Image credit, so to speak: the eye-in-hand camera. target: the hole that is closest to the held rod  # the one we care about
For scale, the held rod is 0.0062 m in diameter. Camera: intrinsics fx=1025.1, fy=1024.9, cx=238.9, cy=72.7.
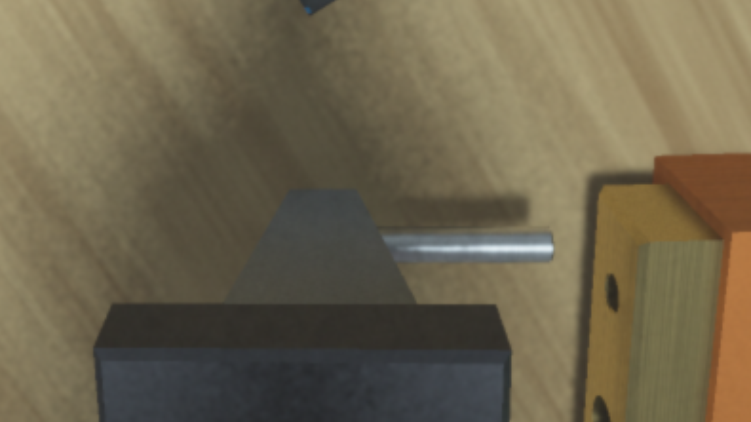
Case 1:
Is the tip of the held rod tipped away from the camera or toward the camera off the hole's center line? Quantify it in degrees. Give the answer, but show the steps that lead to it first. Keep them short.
Tip at (550, 244)
20 mm back along its center line: (429, 244)
If it were straight, that would be at (430, 248)
The difference has a component of 1.0 px away from the camera
At about 0.88 px/mm, that's 1.0 / 0.88 = 1.1 mm
Its back end leans asin(1.1 / 20) = 3° that way, so its tip points toward the camera
So: Toward, 3°
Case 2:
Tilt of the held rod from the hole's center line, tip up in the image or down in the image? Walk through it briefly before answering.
Tip at (550, 244)
20 mm back along its center line: (429, 244)
If it were straight, that would be at (430, 248)
The difference has a component of 3.3 px up in the image
At about 6.04 px/mm, that's 3.3 / 6.04 = 0.5 mm
Its back end leans asin(0.5 / 20) = 1° that way, so its tip points down in the image
So: Down
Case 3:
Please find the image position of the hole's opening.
(611, 293)
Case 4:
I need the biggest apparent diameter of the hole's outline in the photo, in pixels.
39 px
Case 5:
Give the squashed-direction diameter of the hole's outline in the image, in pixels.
12 px
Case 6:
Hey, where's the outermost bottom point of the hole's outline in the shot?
(613, 312)
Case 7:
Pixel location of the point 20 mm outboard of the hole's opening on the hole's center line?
(491, 296)
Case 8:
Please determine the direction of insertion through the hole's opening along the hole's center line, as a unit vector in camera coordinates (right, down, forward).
[1.00, -0.03, -0.03]
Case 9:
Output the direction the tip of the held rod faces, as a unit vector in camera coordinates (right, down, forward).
[1.00, -0.02, -0.09]
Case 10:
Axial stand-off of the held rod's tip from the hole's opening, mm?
10.0 mm
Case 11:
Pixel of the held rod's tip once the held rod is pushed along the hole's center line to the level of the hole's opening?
(611, 242)
